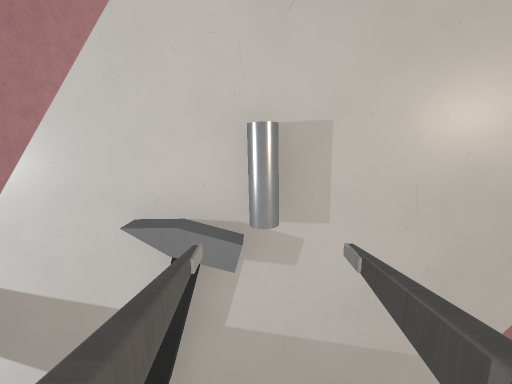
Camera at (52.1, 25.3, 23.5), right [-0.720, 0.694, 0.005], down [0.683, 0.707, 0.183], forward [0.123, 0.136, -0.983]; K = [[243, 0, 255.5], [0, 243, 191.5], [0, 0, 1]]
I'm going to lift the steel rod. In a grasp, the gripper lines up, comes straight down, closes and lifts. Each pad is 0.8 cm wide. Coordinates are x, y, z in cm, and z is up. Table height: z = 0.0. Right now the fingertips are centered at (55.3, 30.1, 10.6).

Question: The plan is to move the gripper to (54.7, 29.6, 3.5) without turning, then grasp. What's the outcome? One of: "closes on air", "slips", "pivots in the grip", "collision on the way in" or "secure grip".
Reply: closes on air

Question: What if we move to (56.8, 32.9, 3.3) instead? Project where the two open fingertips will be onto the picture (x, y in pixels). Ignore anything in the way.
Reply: (230, 247) and (320, 246)

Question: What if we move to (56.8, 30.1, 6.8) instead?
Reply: (199, 241) and (309, 240)

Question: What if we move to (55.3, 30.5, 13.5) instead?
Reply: (195, 283) and (372, 281)

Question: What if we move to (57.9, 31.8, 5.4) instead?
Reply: (209, 258) and (309, 257)
